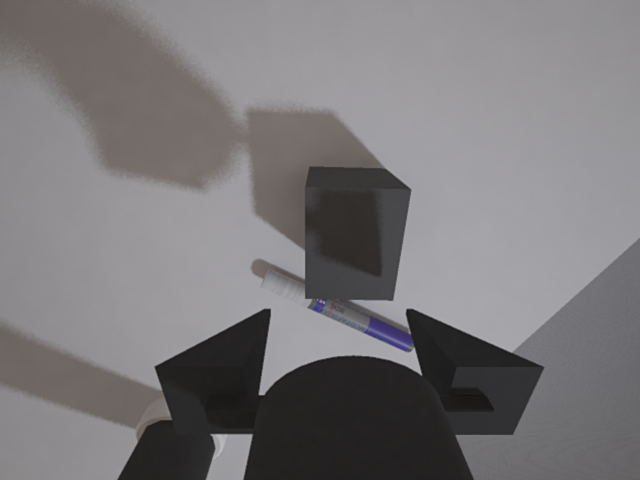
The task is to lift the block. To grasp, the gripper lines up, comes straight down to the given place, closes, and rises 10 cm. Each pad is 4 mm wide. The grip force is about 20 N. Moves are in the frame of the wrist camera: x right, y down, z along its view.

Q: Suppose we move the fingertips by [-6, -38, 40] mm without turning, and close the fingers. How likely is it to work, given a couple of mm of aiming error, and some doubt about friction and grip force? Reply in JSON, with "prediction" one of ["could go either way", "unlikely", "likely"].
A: {"prediction": "unlikely"}
